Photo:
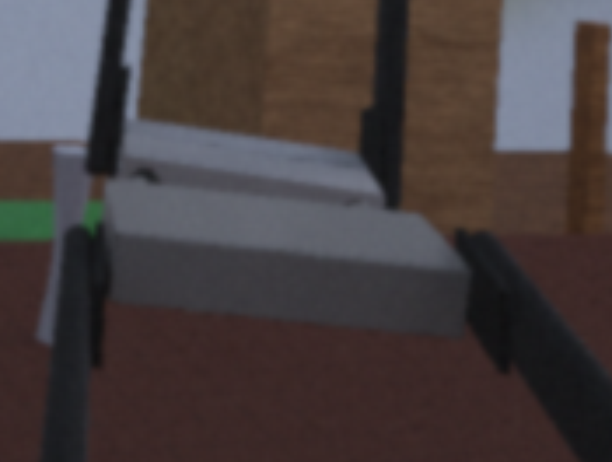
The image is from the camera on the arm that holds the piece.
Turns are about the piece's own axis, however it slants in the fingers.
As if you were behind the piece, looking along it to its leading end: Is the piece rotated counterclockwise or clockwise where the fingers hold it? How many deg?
clockwise, 7°
